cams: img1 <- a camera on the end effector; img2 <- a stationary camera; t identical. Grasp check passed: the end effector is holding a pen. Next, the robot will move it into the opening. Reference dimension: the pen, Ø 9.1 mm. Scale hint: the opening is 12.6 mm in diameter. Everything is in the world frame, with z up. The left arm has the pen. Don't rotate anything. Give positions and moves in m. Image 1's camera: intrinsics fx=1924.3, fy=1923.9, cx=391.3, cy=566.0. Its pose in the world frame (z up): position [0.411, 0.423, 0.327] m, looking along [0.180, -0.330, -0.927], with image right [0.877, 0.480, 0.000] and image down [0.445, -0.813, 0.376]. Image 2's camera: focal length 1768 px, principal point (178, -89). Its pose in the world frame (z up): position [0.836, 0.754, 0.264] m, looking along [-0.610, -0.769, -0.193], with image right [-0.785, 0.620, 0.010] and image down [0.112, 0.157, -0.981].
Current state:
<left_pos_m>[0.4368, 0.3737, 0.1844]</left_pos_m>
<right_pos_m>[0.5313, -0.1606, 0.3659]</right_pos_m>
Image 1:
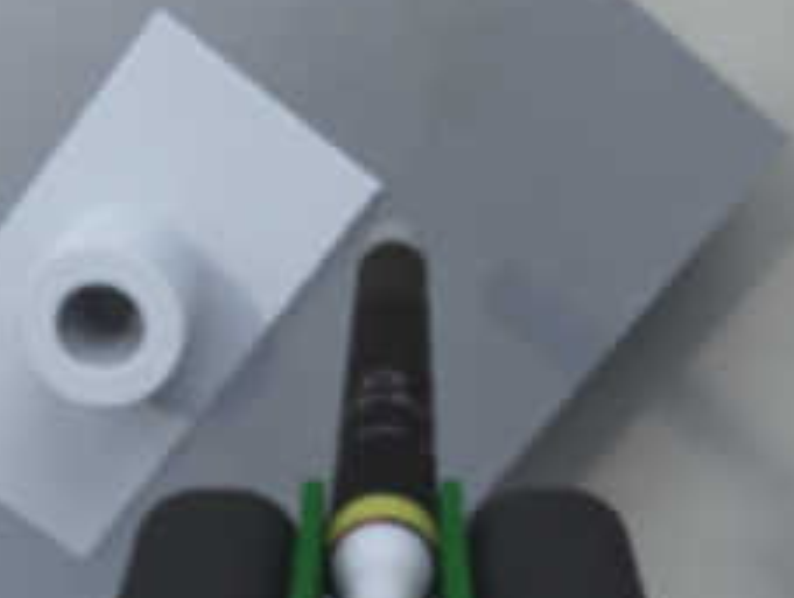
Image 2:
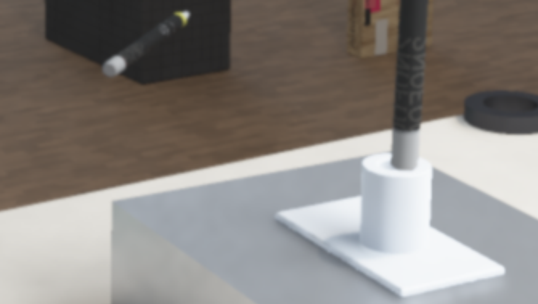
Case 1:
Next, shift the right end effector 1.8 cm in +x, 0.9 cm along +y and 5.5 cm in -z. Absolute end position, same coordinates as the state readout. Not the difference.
[0.5493, -0.1516, 0.3109]
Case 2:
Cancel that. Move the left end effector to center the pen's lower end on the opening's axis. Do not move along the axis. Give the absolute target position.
[0.4067, 0.3411, 0.1844]
